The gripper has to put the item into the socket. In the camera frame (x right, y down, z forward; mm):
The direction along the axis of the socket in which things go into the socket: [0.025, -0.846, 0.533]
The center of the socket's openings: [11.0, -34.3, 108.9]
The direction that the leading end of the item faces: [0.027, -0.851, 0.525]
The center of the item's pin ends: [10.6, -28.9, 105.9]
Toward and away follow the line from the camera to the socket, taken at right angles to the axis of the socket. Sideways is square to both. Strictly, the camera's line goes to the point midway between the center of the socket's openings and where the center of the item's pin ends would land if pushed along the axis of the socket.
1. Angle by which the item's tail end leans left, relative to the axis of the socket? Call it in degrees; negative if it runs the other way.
0
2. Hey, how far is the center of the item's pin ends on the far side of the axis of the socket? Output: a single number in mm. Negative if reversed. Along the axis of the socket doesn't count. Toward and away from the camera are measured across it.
0.2
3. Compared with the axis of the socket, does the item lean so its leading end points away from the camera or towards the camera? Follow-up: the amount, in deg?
towards, 1 degree
